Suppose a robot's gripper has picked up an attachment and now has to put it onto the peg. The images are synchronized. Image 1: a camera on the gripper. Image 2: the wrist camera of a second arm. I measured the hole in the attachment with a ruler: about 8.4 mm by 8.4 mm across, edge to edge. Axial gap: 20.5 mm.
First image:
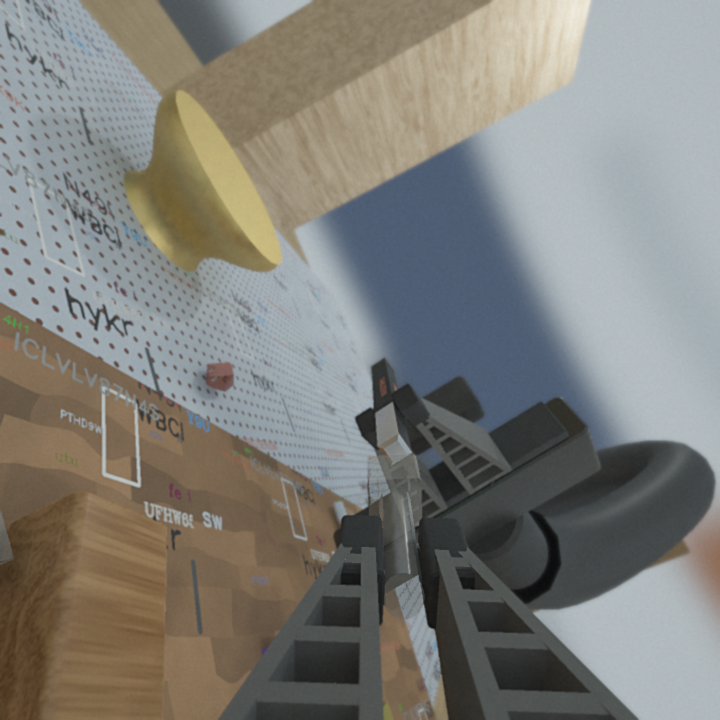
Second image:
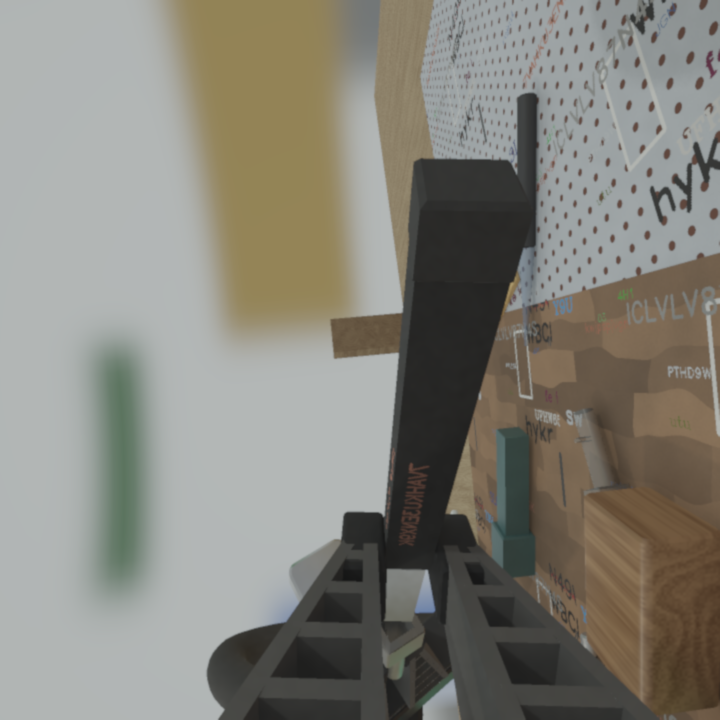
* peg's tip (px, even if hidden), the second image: (395, 605)
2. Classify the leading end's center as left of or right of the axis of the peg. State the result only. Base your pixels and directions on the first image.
left
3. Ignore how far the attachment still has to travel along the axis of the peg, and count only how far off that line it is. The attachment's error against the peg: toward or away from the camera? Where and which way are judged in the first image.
Toward
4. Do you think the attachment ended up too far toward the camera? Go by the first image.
Yes
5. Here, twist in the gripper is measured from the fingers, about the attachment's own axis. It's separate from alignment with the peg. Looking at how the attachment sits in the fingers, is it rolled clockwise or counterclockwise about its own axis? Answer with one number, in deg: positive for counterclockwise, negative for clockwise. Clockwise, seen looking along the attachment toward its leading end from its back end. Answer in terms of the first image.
5
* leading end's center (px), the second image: (394, 621)
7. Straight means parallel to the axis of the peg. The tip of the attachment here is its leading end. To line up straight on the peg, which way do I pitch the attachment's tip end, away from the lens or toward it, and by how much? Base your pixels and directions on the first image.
Away from the lens, 2°
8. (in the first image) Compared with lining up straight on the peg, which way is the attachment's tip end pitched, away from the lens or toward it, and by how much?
Toward the lens, 2°
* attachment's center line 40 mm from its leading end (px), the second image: (391, 659)
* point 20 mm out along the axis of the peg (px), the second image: (391, 628)
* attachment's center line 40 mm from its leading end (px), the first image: (401, 572)
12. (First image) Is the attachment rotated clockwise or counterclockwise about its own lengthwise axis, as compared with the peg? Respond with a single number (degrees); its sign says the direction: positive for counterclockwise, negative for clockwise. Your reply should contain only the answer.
-31
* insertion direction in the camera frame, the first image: [0.01, -0.21, 0.98]
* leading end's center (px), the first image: (392, 476)
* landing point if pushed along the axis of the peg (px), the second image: (399, 597)
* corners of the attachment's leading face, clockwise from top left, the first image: (367, 455), (415, 453), (417, 497), (370, 499)
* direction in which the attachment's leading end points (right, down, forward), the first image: [0.02, -0.25, 0.97]
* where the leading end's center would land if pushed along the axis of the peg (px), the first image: (389, 448)
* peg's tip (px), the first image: (395, 451)
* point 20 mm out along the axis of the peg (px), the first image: (399, 479)
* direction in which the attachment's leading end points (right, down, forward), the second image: [-0.02, -0.71, -0.70]
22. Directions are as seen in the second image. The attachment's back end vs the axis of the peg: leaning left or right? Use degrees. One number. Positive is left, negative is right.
-2
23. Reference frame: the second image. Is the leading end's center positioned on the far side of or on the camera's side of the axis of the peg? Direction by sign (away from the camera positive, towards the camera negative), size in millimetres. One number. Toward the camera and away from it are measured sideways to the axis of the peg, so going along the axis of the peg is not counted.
2.2
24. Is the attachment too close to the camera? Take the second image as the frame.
No.
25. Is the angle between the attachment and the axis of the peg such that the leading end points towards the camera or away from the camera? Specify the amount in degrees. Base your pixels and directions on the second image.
away, 1°
